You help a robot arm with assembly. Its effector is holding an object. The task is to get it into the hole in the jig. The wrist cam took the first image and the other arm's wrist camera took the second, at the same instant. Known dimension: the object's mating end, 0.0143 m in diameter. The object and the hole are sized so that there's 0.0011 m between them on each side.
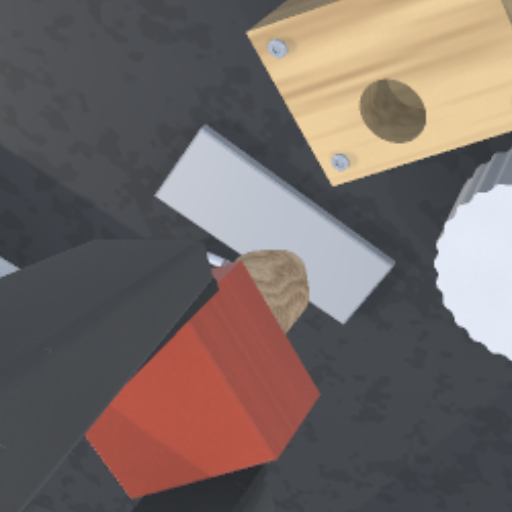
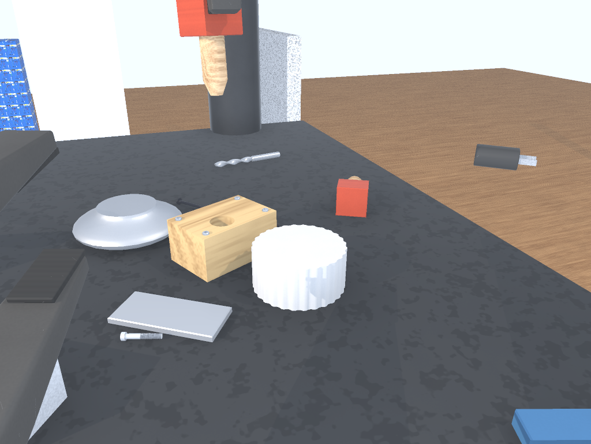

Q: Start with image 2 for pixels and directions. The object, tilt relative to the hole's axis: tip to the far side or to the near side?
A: near side
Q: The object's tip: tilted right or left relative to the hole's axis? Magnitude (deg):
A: right, 1 degree
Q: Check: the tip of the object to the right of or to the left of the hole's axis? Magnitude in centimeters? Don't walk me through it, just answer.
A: right, 0.1 cm
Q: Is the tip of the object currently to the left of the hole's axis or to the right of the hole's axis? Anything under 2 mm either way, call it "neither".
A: neither
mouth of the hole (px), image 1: (393, 111)
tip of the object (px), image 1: (286, 267)
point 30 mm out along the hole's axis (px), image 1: (358, 158)
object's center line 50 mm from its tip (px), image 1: (165, 402)
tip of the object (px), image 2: (216, 94)
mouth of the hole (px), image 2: (222, 221)
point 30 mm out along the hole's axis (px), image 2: (219, 178)
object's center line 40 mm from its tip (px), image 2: (210, 21)
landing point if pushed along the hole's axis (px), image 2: (224, 220)
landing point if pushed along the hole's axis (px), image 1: (398, 113)
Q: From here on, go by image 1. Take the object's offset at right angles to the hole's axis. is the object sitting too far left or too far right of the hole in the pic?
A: too far right
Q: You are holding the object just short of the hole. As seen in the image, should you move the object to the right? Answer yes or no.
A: No
